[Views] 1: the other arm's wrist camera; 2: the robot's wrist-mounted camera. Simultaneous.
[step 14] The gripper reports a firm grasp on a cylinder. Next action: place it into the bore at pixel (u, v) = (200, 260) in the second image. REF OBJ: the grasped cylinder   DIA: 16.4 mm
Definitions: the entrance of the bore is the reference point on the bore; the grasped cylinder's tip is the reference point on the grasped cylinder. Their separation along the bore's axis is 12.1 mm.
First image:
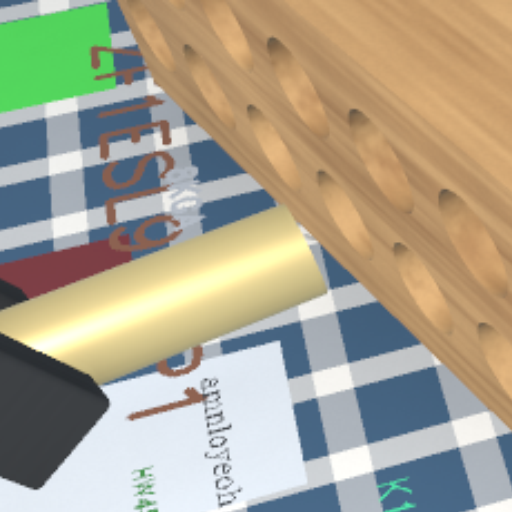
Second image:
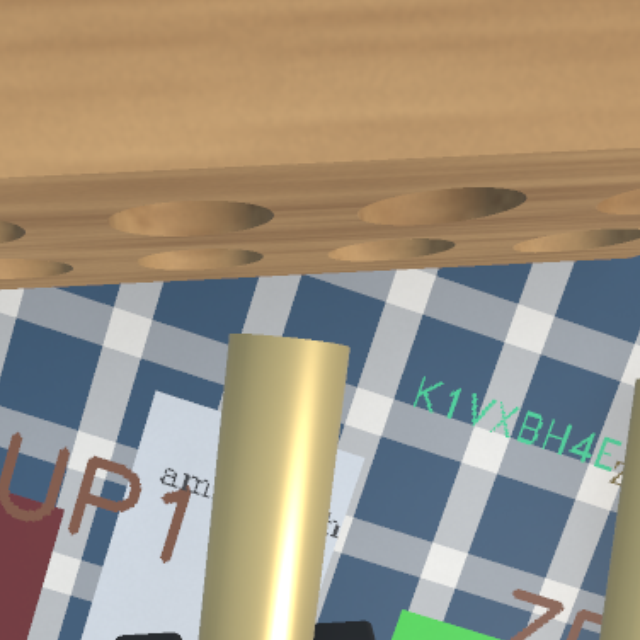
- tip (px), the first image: (305, 249)
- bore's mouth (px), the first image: (345, 215)
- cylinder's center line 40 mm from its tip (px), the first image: (69, 341)
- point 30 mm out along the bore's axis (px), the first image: (192, 292)
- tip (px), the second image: (289, 341)
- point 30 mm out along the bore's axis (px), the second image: (213, 472)
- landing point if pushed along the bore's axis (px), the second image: (285, 247)
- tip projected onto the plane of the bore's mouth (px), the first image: (367, 217)
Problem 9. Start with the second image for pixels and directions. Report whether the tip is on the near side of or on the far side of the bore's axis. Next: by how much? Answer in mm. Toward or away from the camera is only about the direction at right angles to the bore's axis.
near side, 6 mm
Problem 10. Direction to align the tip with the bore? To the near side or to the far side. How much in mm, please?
far side, 6 mm
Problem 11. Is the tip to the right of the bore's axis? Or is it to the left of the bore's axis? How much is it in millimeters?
right, 12 mm
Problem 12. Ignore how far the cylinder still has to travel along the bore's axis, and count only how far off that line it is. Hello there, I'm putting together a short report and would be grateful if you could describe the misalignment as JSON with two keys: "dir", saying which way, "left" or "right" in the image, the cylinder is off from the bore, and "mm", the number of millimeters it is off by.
{"dir": "right", "mm": 12}
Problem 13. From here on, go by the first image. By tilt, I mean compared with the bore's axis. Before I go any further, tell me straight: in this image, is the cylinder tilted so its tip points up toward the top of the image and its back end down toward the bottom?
No
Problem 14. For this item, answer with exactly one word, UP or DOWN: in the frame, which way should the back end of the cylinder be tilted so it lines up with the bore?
DOWN
